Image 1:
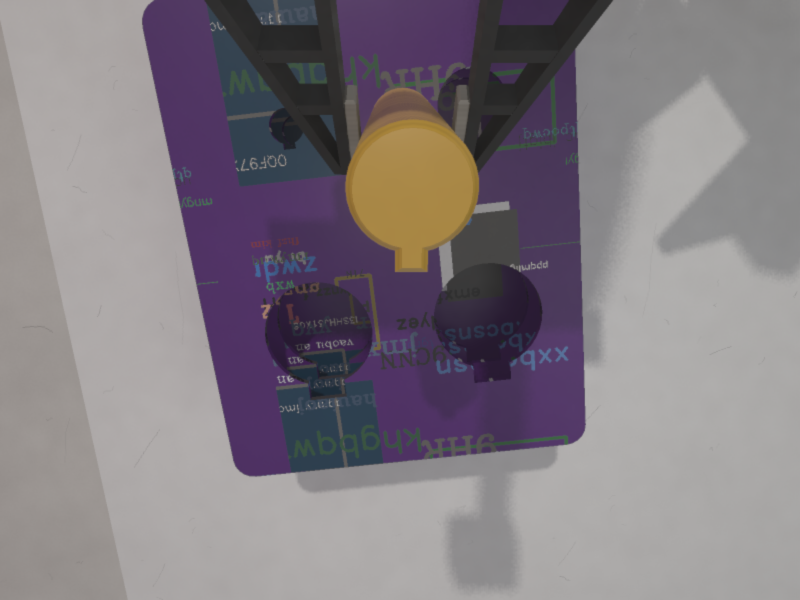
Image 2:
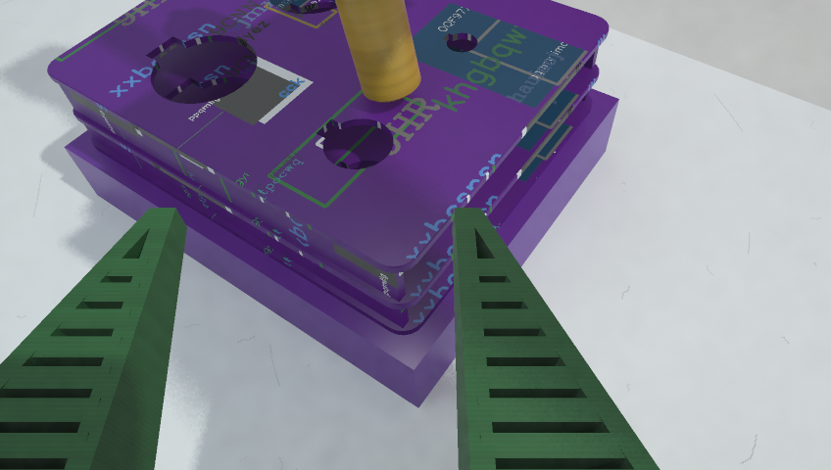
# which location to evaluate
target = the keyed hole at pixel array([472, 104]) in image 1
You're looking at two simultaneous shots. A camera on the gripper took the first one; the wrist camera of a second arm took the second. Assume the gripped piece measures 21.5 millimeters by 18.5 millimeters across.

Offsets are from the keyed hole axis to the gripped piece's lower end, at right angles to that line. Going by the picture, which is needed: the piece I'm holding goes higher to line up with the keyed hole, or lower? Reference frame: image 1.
higher
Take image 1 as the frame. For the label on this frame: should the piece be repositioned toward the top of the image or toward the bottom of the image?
Top
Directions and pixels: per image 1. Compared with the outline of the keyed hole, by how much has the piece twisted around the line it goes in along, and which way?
Clockwise, 6°.
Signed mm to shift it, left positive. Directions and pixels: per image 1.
-21.1 mm
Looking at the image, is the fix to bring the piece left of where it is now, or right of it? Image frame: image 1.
The fix is to bring it right.
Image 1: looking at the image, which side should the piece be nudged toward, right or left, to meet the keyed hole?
right
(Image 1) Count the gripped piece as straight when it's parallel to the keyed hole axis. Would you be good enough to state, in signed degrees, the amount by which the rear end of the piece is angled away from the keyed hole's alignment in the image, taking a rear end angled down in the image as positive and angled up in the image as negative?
+11°
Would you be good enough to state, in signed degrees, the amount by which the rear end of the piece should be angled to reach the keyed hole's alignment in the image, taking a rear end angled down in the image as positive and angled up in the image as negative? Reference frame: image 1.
-11°
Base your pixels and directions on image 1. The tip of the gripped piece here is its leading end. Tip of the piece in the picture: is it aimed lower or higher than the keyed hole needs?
higher
